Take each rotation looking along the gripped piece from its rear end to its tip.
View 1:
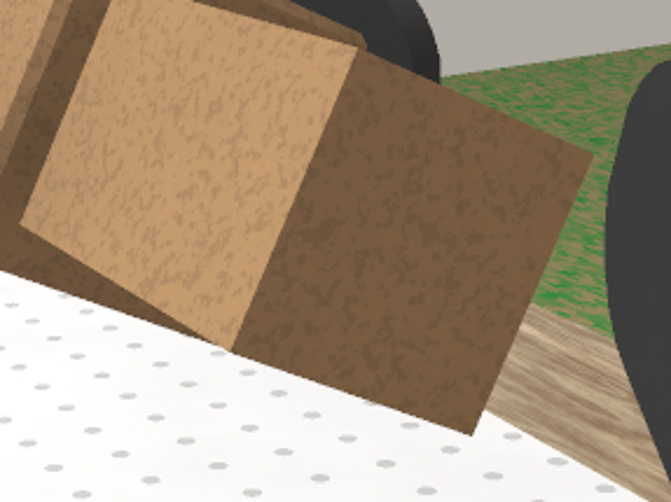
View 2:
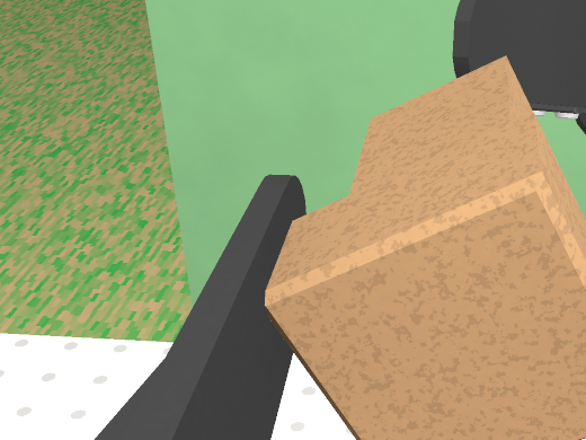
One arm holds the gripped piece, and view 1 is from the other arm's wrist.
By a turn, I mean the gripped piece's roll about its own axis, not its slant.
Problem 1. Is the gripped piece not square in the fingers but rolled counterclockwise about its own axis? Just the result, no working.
yes
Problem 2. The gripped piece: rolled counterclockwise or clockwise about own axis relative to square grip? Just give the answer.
counterclockwise
